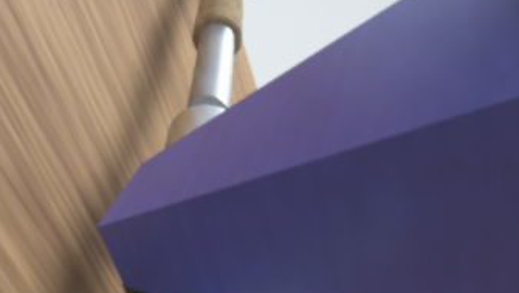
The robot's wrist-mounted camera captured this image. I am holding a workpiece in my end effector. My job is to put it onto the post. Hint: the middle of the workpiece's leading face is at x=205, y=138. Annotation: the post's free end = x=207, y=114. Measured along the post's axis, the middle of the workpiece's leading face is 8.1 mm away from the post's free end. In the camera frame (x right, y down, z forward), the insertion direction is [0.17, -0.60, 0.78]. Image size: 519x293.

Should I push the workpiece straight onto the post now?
Yes. It's lined up and straight, so guide it straight on.
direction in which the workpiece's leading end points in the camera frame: [0.17, -0.60, 0.78]
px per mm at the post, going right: 5.9
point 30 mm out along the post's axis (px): x=192, y=222
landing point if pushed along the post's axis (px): x=209, y=114
